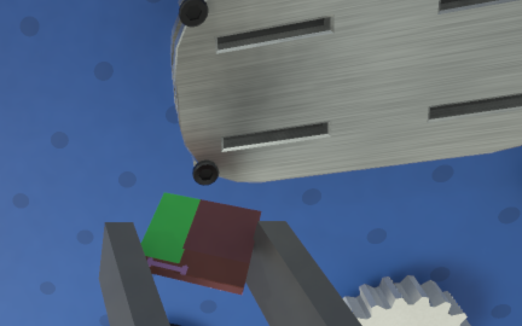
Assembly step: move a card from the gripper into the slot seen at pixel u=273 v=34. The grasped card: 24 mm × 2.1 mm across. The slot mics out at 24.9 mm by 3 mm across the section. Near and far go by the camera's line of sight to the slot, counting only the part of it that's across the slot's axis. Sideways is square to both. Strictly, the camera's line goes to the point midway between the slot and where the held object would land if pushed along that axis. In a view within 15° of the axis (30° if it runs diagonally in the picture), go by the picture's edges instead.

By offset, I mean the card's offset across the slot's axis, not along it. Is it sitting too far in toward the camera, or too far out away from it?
Too far out away from it
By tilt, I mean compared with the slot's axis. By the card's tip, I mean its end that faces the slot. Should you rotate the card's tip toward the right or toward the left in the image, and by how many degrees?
Toward the left, 15.7°
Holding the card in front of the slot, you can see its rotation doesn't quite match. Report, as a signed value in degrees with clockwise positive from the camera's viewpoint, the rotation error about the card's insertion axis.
+13.2 degrees
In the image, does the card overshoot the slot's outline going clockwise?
Yes.
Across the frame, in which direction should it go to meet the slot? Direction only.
right
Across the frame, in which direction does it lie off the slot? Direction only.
left
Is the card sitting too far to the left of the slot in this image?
Yes
